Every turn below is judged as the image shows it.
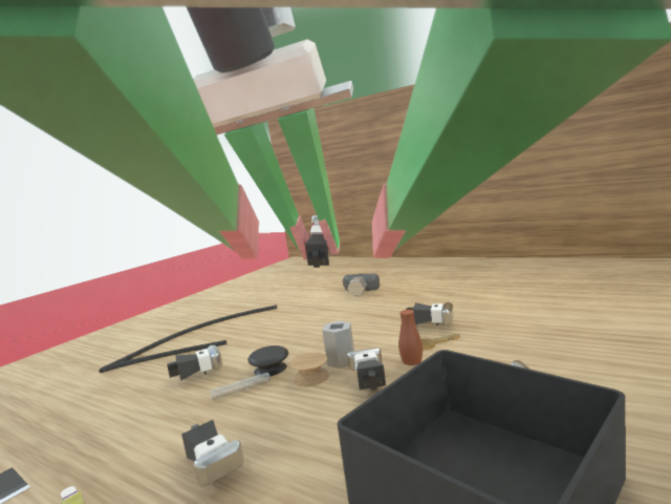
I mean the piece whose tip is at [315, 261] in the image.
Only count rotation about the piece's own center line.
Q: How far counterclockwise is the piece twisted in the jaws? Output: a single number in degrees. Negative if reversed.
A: -12
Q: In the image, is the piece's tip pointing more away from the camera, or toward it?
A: Toward
